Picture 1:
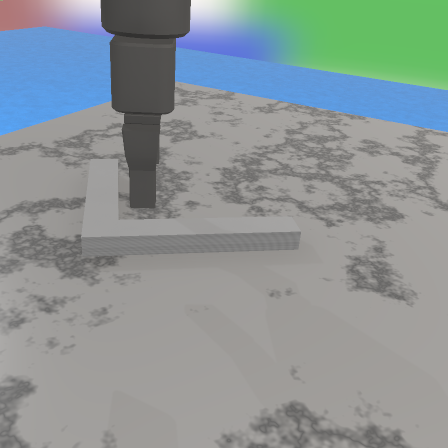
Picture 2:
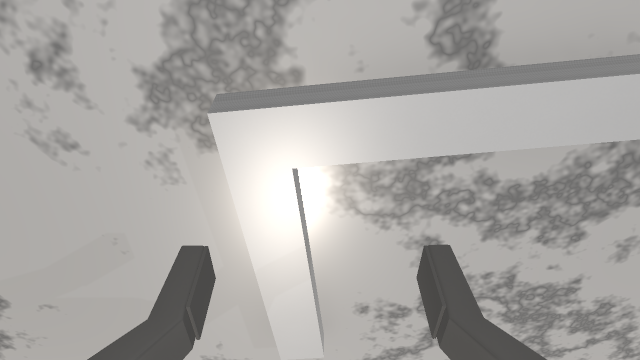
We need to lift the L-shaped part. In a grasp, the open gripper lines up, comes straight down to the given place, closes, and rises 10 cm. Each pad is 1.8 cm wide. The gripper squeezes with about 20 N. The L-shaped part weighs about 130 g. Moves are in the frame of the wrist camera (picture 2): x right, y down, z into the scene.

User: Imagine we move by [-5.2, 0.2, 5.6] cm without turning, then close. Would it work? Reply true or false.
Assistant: false

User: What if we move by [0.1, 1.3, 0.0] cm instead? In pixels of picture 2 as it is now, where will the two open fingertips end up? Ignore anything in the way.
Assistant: [214, 298] and [422, 297]

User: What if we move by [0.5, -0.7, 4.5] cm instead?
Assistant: [248, 229] and [406, 228]

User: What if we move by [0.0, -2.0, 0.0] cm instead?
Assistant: [212, 208] and [419, 208]
